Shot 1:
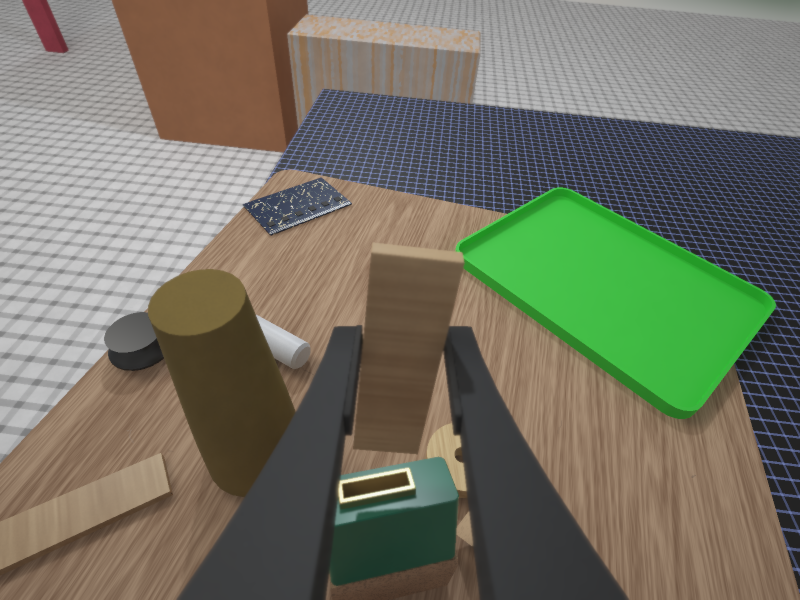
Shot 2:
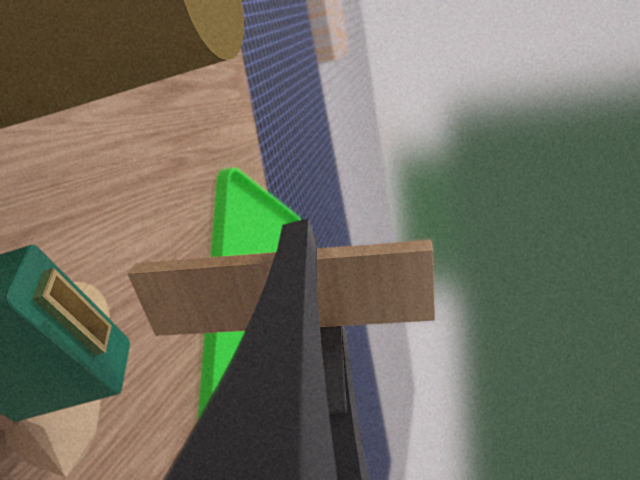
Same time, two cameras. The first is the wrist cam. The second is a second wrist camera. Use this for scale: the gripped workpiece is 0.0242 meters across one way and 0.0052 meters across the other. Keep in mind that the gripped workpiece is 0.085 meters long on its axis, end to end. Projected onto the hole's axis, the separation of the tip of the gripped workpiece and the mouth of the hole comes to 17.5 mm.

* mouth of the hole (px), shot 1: x=376, y=484
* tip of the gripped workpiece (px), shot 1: x=385, y=446
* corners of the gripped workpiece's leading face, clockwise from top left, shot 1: x=354, y=437, x=417, y=442, x=417, y=454, x=352, y=449
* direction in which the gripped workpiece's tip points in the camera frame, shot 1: [-0.12, 0.78, 0.61]
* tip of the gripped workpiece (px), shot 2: x=144, y=300
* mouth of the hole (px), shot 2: x=81, y=311
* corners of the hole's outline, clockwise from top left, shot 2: x=56, y=275, x=108, y=326, x=104, y=345, x=49, y=294
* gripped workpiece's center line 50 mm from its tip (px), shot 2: x=306, y=289
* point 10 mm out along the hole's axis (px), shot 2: x=112, y=302
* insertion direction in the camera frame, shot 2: [-0.96, 0.28, 0.10]
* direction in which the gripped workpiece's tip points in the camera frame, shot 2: [-0.98, 0.08, 0.16]
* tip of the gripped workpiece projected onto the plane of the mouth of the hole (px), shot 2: x=92, y=315
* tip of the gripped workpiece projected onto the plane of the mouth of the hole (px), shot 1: x=387, y=478

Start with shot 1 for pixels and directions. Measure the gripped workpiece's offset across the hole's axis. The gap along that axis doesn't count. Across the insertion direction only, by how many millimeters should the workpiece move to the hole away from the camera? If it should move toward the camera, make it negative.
-2.6 mm

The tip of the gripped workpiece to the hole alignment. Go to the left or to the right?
left

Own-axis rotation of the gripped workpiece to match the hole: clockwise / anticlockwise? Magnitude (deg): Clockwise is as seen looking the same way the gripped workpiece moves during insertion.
anticlockwise, 13°

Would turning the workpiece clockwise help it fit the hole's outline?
No.

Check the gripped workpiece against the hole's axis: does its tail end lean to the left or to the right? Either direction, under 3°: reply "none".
right

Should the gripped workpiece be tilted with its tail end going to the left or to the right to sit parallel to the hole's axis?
left

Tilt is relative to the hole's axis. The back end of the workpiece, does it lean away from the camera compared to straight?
No

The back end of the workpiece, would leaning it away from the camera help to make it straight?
Yes

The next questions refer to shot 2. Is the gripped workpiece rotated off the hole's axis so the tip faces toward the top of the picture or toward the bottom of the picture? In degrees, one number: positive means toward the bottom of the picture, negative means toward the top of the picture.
-11

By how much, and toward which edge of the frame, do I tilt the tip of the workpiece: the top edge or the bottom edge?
11° toward the bottom edge
